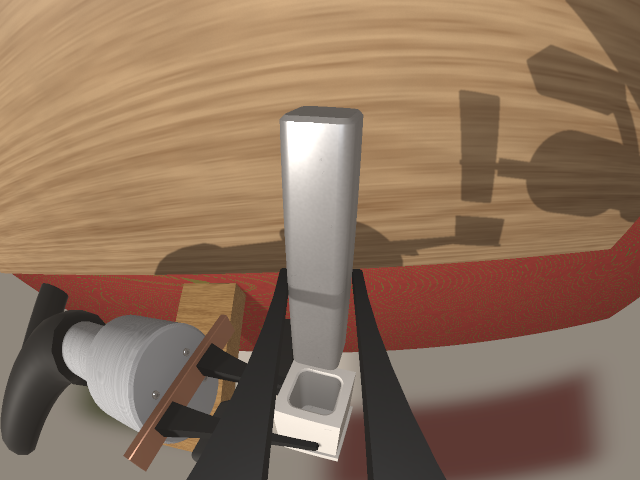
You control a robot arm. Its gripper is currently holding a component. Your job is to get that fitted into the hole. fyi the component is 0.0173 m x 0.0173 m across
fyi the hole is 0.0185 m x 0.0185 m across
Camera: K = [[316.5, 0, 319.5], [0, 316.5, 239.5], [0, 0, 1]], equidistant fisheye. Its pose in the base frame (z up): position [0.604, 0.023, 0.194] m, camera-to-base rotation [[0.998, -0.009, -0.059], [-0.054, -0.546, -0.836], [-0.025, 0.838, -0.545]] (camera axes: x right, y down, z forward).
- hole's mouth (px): (315, 391)
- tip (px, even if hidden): (319, 350)
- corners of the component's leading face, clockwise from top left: (307, 332), (343, 340), (334, 370), (295, 361)
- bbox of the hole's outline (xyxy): [286, 368, 343, 415]
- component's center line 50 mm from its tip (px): (321, 241)
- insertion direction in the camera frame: [-0.01, 0.84, 0.54]
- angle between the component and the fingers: 90°
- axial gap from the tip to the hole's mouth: 16.5 mm
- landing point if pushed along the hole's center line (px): (319, 373)
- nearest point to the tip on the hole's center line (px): (315, 369)
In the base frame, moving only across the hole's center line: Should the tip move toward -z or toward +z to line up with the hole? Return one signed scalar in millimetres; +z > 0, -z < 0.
7.9
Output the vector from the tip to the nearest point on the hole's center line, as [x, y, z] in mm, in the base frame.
[-1.2, 3.6, 7.9]
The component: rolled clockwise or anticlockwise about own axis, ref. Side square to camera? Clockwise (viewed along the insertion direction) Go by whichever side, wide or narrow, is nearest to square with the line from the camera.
clockwise
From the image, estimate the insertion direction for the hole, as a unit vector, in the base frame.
[-0.05, -0.91, 0.41]
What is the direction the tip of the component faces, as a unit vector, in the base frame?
[-0.05, -0.91, 0.41]
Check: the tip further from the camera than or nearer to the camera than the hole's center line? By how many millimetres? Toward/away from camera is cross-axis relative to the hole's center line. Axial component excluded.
further, 8.6 mm
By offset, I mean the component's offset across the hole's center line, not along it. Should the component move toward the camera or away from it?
toward
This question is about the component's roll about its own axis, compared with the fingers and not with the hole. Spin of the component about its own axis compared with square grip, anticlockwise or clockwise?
clockwise
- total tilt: 0°
